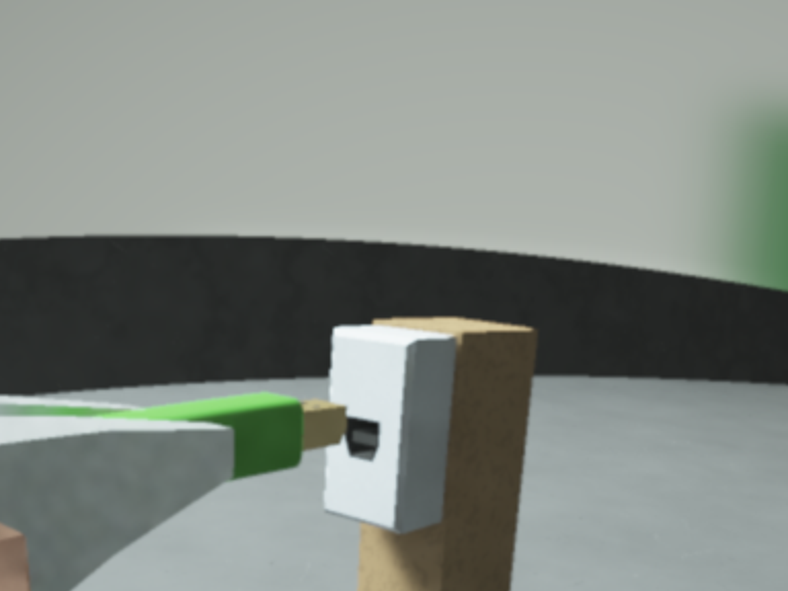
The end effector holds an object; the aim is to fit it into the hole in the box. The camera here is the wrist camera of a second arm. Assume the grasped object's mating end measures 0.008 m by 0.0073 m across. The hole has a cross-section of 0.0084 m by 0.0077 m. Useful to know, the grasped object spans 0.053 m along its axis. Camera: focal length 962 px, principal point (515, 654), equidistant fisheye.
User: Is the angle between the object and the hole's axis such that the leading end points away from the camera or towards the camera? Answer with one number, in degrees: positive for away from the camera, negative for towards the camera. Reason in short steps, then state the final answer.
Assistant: If it were straight, the object would be seen about 43° from end-on
It's seen about 45° from end-on
Its rear end leans 45 - 43 = 2° away from the camera, so its leading end points towards the camera
Final answer: -2

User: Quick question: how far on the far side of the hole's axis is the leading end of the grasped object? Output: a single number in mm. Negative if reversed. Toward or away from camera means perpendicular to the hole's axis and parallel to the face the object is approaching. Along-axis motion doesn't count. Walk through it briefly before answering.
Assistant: Leading end at (331, 422), hole at (362, 438)
Gap along the axis ≈ 19.7 mm
Pushed straight in, it lands at (399, 411)
Its miss has a component of 41.6 px towards the camera
Scale that way ≈ 3.88 px/mm
Offset = 41.6 / 3.88 = 10.7 mm
Final answer: -10.7

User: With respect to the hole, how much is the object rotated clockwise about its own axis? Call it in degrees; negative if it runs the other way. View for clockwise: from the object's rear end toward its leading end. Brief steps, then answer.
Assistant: Across its leading end, its midline runs from (330, 442) to (332, 402)
Matched to the hole, that would run from (330, 442) to (332, 402)
So it's rolled about 0°
Final answer: 0

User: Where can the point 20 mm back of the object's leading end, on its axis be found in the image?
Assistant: (245, 435)

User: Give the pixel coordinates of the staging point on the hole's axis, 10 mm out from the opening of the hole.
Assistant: (328, 445)

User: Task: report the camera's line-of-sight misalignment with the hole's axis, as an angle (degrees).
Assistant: 41°

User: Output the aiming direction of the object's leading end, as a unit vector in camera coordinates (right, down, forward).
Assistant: [0.56, -0.28, 0.78]
